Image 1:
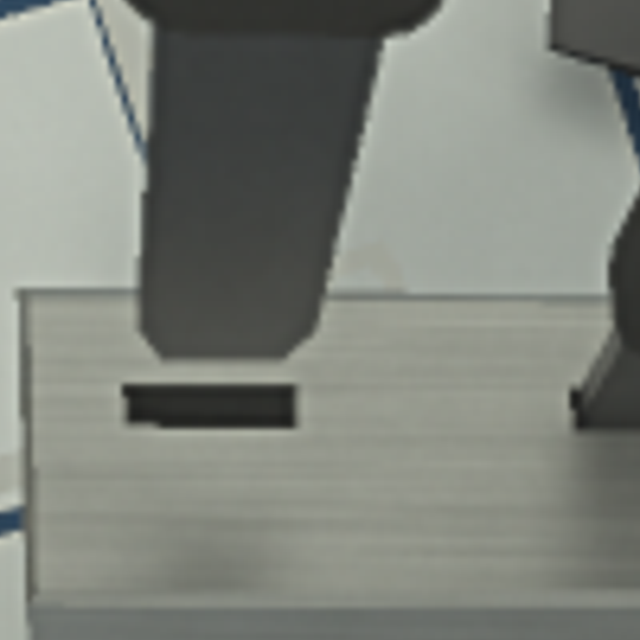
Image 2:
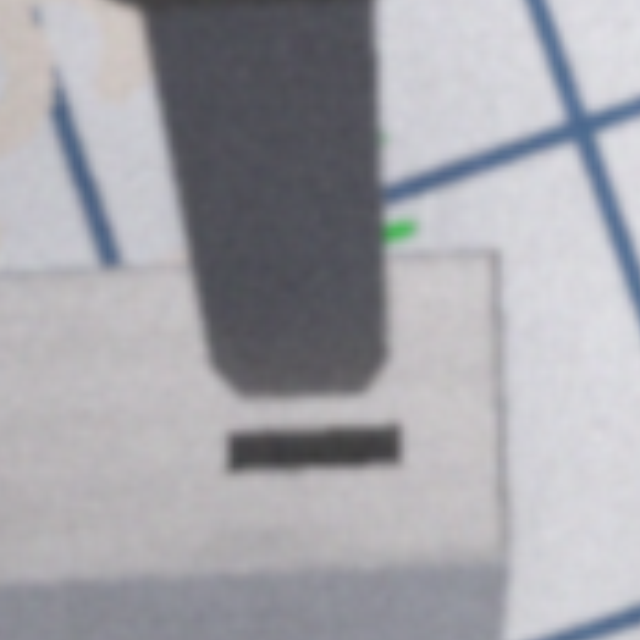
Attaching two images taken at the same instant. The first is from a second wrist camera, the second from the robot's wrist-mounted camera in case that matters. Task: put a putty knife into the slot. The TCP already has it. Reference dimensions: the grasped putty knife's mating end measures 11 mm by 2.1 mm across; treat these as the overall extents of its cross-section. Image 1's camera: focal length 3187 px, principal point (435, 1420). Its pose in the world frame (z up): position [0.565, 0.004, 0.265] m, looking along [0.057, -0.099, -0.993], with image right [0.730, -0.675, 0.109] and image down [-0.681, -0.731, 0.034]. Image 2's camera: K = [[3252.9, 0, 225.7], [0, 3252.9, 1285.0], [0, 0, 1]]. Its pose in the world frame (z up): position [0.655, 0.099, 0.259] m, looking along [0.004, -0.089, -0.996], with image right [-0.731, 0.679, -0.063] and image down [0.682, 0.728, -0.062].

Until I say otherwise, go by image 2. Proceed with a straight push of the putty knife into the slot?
Yes. It's lined up and straight, so push it straight in.
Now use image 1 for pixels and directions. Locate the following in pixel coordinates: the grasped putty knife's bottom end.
(221, 352)
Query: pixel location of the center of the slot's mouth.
(211, 405)
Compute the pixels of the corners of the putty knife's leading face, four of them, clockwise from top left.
(160, 343), (281, 345), (282, 361), (160, 360)
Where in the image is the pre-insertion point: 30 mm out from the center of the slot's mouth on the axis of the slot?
(231, 261)
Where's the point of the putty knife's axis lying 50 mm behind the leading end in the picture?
(265, 48)
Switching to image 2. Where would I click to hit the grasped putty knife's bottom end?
(304, 390)
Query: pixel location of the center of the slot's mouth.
(314, 448)
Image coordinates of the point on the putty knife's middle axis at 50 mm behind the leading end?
(263, 38)
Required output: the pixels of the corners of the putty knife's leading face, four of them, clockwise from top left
(242, 385), (365, 379), (366, 395), (242, 401)
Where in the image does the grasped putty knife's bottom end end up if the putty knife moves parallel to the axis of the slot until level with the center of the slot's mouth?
(311, 449)
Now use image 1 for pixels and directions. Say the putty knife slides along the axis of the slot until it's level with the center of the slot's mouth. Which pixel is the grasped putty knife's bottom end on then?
(213, 404)
